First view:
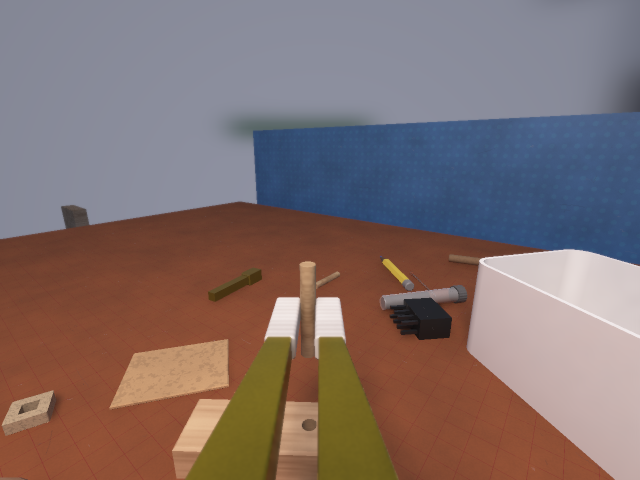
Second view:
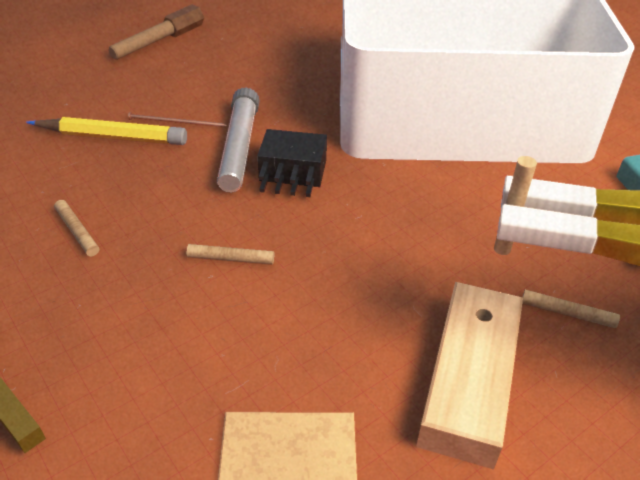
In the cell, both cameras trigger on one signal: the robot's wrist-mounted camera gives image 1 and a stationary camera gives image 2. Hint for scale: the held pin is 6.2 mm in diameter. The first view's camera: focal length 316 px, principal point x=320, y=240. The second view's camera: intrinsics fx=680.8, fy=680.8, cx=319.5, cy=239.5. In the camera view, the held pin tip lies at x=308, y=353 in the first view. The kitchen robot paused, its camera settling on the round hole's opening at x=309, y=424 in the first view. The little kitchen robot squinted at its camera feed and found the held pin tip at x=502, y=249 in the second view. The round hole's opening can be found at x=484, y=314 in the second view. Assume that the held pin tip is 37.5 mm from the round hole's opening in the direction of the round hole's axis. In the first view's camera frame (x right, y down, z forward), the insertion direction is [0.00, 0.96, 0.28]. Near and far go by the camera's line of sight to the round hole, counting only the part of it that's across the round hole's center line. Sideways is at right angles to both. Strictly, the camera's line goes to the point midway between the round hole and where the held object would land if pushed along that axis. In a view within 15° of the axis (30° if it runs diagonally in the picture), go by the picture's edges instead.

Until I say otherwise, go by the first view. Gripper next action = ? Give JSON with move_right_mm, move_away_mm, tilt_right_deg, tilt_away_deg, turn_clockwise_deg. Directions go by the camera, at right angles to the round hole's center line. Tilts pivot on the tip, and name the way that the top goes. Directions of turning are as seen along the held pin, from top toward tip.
{"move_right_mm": 0.0, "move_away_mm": -0.1, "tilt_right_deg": 0, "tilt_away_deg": 0, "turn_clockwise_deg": 0}
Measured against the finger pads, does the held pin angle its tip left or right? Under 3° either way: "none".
none
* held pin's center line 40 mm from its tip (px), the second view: x=527, y=162
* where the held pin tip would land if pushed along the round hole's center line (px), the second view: x=483, y=314
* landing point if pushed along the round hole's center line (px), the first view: x=309, y=424
